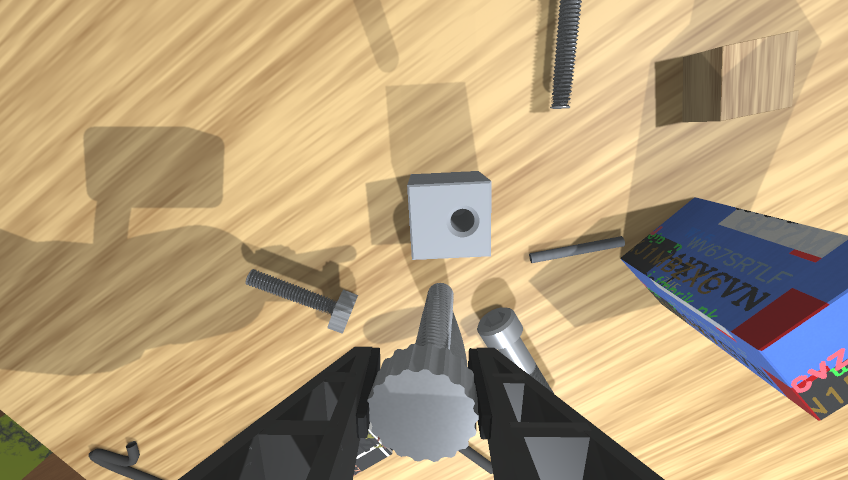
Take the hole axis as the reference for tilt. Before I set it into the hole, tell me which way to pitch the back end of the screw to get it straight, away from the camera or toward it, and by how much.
Away from the camera by 2°
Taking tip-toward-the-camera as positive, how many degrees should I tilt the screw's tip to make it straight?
2 degrees
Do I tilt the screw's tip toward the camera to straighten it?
Yes.
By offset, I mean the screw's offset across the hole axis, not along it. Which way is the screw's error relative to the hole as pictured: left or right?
Left
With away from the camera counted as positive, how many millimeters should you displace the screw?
-15 mm
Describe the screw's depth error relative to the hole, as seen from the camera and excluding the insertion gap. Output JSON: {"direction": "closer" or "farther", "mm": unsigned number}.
{"direction": "farther", "mm": 15}
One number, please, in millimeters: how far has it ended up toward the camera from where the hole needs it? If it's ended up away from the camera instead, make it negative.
-15 mm
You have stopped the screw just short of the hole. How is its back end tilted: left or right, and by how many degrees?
Left, 6°
